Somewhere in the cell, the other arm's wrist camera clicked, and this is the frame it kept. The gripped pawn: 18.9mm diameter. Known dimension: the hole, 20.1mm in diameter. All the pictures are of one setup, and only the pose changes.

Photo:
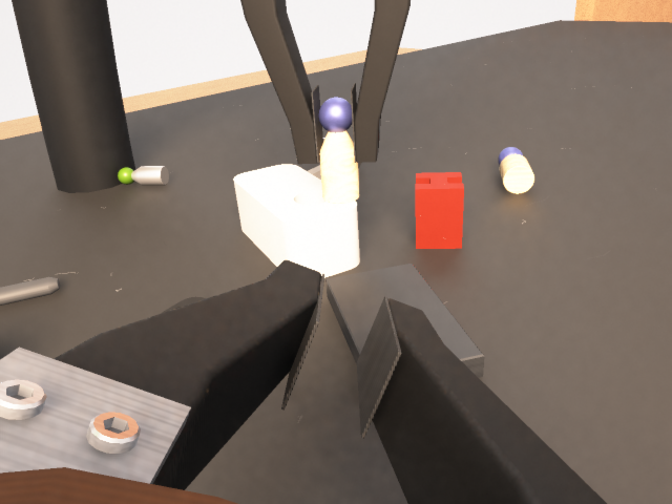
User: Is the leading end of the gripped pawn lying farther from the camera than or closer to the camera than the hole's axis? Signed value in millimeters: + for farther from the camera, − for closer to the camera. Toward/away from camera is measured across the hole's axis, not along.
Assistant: -3.5
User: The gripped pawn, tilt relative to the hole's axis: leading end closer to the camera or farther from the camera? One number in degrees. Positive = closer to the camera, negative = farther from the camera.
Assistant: 0
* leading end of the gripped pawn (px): (341, 197)

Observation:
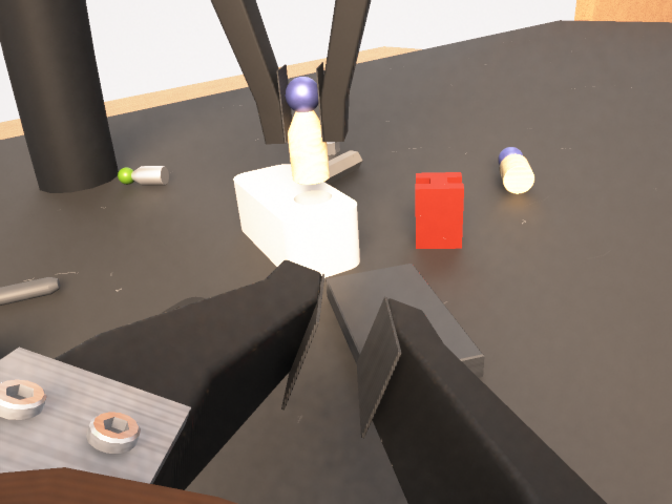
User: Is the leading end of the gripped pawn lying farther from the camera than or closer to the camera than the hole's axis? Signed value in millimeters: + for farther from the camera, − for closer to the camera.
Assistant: 0.0
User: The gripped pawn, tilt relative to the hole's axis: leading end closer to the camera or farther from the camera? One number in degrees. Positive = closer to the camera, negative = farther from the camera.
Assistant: 0
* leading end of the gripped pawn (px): (311, 178)

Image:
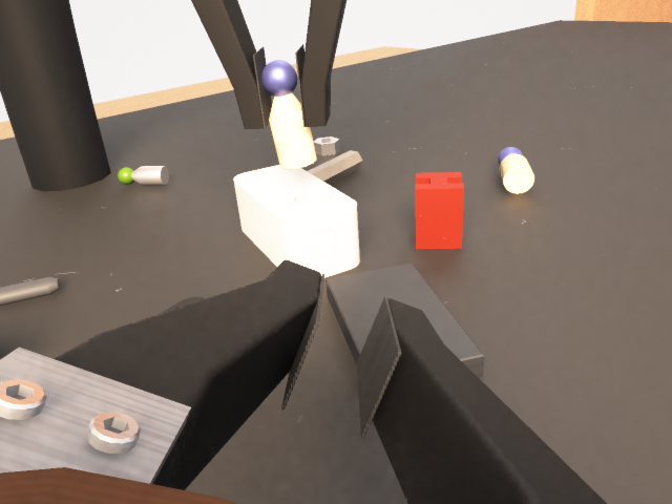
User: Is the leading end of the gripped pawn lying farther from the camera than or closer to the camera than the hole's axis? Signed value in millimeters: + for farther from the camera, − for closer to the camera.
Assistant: 1.5
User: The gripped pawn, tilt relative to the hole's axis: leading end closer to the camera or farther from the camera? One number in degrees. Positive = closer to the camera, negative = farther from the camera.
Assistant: 1
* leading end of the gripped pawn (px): (298, 162)

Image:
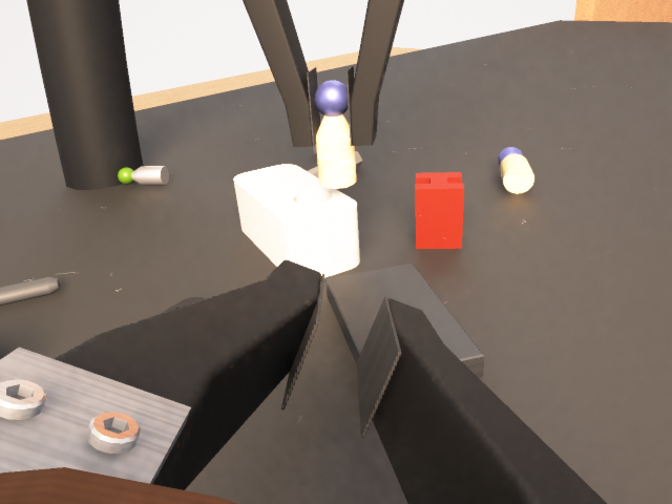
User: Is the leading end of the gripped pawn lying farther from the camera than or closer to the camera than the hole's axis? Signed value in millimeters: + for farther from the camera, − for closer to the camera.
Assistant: -2.8
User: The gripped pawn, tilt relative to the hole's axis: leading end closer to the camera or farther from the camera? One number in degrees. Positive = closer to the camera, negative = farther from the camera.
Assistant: -2
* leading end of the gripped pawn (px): (337, 181)

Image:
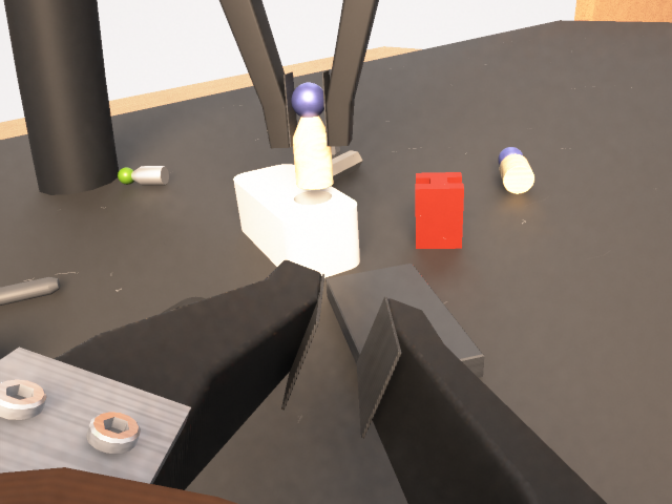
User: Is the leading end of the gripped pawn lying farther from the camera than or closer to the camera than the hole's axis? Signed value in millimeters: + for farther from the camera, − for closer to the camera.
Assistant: -1.1
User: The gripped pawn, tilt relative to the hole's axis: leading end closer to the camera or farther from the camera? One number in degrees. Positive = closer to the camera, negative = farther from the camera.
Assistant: 5
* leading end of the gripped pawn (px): (314, 185)
